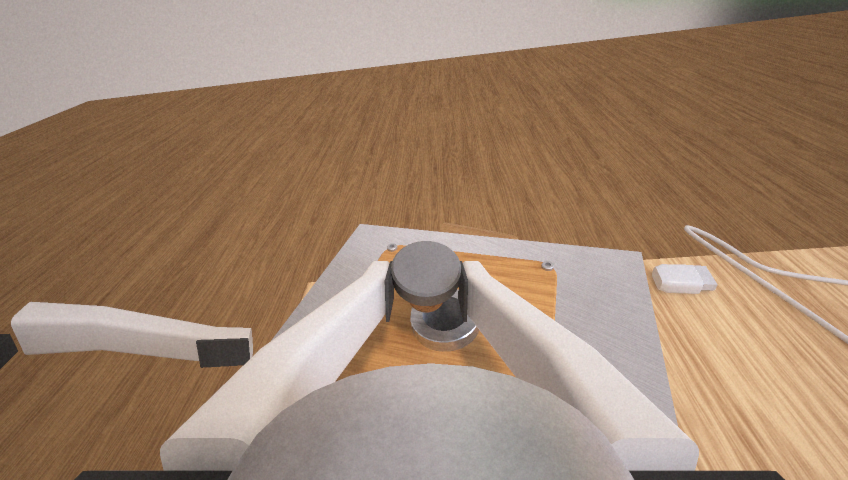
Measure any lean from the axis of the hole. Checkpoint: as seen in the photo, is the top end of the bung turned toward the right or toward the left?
right
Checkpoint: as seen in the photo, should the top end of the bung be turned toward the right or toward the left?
left
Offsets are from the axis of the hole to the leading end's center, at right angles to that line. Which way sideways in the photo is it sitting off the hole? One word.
left
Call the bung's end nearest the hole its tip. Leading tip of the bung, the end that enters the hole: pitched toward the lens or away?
Away
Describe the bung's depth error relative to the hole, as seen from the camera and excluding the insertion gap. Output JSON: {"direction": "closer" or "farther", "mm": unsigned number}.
{"direction": "farther", "mm": 2.2}
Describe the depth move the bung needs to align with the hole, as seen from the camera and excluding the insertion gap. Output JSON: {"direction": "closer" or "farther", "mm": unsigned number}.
{"direction": "closer", "mm": 2.2}
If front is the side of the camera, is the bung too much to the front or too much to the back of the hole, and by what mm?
Too much to the back, 2.2 mm.
